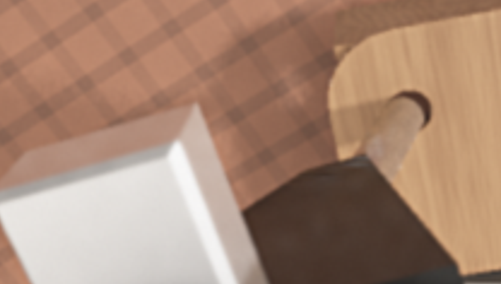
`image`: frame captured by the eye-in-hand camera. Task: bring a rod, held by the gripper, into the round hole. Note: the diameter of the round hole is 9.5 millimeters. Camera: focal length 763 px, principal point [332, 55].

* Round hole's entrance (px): [409, 111]
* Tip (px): [403, 116]
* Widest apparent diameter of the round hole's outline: 47 px
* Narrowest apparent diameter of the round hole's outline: 43 px
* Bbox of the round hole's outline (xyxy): [385, 89, 432, 133]
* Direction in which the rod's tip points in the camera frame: [0.34, -0.37, 0.86]
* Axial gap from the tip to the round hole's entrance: 2 mm
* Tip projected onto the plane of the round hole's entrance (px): [402, 113]
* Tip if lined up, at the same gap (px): [409, 114]

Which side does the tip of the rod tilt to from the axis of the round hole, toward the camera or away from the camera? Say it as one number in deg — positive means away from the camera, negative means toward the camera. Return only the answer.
-1

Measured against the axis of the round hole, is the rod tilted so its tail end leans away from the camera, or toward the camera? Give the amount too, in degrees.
1 degree away

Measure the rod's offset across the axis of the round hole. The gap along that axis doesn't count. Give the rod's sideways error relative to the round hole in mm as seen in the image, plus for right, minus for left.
-1 mm

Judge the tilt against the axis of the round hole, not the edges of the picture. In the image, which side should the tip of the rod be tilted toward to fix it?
Left

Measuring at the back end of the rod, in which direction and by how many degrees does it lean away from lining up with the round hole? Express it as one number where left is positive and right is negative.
+19°
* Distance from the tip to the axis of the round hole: 1 mm
